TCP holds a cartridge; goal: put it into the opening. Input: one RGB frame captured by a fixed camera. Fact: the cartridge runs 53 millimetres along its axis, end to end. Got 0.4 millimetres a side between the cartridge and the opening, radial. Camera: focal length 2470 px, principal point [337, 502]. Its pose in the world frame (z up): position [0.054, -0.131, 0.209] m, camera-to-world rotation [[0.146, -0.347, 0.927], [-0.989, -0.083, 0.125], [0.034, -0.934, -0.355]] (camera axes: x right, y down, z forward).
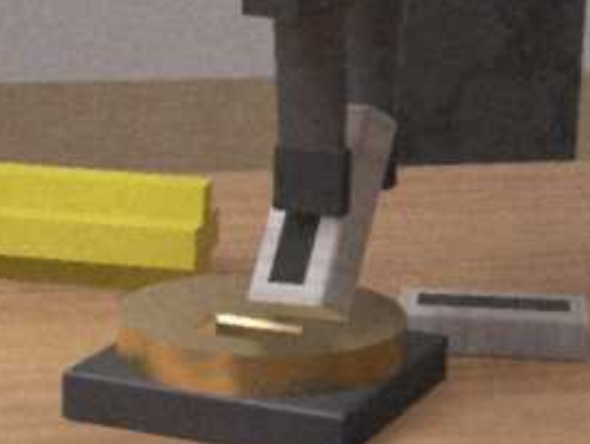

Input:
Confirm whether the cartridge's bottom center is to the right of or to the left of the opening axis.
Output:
Right
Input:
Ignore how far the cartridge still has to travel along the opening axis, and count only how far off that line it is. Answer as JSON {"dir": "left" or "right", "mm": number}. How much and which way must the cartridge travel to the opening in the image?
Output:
{"dir": "left", "mm": 12}
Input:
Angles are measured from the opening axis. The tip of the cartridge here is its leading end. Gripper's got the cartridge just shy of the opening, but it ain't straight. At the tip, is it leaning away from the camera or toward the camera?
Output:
Toward
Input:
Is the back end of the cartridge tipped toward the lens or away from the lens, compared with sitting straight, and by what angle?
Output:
Away from the lens, 27.1°
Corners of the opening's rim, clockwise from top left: [190, 329], [213, 315], [306, 329], [285, 343]
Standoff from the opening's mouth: 5 mm
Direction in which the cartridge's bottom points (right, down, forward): [-0.24, 0.96, -0.11]
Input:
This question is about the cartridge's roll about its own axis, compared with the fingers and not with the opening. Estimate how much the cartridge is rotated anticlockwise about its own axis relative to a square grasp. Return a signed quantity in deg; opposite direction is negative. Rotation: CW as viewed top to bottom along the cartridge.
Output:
-21.3
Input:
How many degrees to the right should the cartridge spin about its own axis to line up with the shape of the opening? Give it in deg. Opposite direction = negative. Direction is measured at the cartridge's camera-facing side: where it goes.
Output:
20.8
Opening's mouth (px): [248, 329]
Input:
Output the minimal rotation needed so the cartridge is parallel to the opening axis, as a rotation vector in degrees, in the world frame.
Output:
[-9, -28, 0]
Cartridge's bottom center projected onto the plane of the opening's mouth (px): [296, 330]
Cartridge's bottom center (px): [296, 310]
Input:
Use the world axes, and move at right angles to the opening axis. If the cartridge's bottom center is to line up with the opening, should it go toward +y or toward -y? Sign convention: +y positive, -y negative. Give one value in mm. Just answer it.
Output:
12
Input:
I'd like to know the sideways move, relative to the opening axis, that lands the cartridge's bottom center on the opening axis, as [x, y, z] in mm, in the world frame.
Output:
[-2.0, 12.1, 0.0]
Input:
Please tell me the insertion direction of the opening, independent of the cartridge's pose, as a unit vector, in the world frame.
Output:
[0.00, 0.00, -1.00]
